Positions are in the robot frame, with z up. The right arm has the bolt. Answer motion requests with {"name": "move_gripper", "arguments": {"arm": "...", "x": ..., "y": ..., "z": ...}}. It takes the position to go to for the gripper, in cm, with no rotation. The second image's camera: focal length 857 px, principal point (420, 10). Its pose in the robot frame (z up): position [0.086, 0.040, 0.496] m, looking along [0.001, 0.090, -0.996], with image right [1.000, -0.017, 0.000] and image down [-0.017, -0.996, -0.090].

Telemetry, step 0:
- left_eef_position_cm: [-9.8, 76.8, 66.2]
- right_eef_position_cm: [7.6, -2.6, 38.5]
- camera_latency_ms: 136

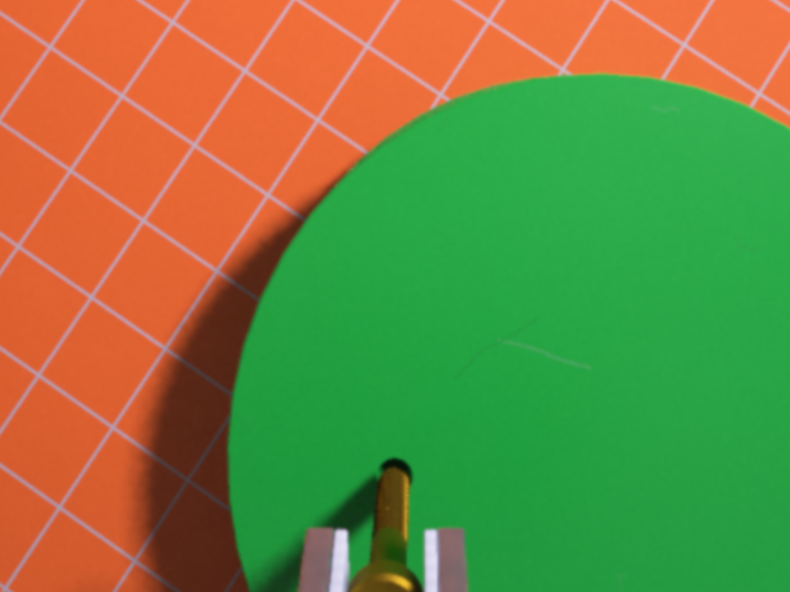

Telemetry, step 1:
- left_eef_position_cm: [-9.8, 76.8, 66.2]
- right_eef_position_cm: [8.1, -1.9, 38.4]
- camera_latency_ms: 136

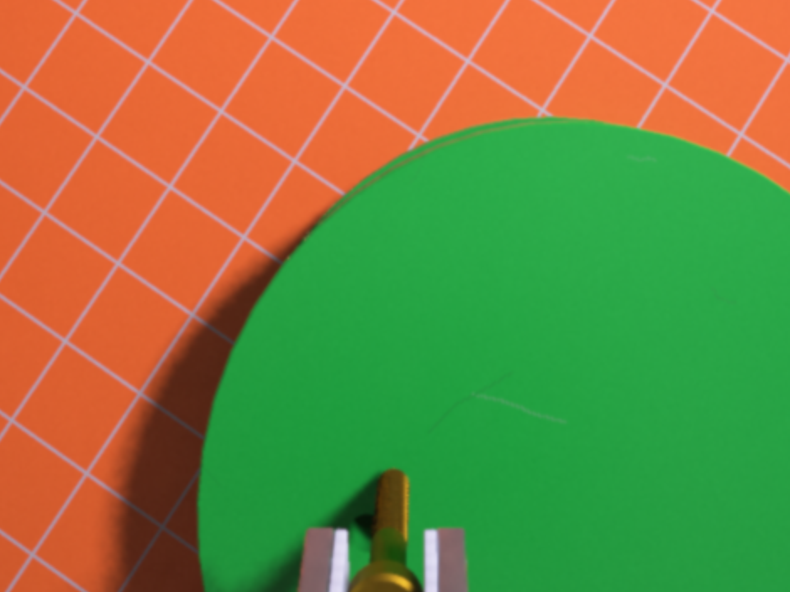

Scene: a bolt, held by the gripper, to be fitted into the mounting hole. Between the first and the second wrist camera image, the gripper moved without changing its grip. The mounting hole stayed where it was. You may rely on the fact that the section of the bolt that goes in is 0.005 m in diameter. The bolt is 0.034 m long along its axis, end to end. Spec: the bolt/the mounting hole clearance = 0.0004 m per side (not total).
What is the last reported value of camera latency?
136 ms

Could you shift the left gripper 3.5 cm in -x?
{"name": "move_gripper", "arguments": {"arm": "left", "x": -13.3, "y": 76.8, "z": 66.2}}
